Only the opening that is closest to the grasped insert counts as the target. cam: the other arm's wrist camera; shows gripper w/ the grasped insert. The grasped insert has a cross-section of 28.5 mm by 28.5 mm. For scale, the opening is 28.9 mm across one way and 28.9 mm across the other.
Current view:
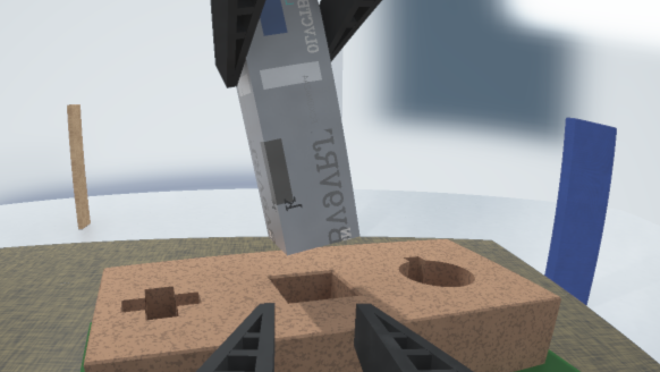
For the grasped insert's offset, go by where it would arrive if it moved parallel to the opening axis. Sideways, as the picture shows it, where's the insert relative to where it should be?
Too far left
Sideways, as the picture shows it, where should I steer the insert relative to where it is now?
Further right
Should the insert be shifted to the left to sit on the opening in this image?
No
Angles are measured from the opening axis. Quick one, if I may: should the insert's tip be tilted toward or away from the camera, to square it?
Toward
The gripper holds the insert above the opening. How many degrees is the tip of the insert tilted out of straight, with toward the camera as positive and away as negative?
-2.1°
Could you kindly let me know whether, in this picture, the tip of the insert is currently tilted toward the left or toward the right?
The tip is tilted toward the right.
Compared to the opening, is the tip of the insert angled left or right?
Right.
